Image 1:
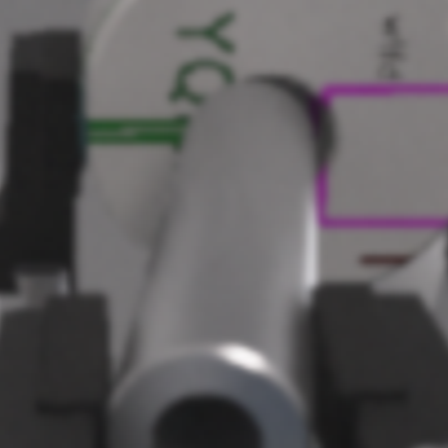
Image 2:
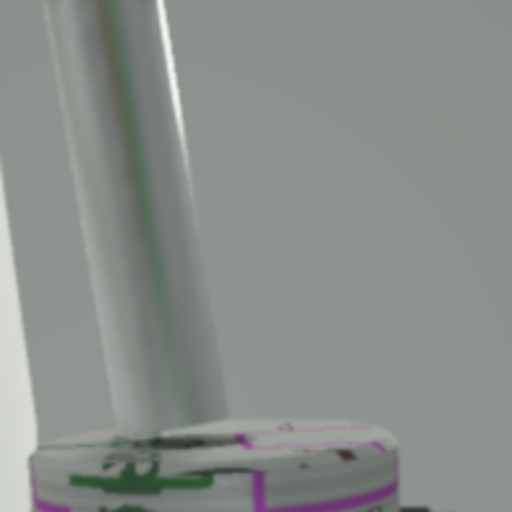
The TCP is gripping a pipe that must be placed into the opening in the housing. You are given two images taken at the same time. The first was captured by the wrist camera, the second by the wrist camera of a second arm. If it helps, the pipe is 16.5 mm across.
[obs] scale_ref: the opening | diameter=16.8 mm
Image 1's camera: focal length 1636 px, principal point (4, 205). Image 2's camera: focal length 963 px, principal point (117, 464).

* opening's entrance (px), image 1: (269, 140)
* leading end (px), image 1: (249, 142)
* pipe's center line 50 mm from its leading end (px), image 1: (230, 274)
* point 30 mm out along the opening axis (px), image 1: (292, 224)
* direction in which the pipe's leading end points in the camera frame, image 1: [0.18, -0.30, 0.94]
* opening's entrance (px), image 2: (194, 441)
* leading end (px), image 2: (174, 427)
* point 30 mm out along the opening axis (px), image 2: (184, 232)
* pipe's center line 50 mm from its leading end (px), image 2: (116, 83)
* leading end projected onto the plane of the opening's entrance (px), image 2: (175, 441)
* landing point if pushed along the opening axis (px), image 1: (247, 137)
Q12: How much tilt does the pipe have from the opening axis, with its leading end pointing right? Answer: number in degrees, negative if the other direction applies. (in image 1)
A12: 6
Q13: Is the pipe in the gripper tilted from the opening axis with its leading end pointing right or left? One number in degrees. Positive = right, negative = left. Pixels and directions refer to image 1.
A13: 6
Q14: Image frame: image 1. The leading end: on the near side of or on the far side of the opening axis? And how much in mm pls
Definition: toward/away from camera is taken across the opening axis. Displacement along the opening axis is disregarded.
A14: near side, 1 mm
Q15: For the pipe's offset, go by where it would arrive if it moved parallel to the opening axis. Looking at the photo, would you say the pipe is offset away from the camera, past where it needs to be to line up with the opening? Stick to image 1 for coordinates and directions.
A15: No
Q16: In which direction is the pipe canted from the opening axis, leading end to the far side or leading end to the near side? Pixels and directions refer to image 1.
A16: far side
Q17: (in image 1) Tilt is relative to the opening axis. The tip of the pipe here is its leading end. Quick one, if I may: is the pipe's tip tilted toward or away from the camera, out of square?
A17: Away
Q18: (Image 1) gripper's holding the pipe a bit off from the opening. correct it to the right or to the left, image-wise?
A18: to the right
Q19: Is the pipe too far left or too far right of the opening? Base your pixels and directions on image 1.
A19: left
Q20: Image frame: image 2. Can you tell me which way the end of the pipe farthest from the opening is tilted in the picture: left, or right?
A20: Left
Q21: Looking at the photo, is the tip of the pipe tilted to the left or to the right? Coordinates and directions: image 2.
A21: To the right.
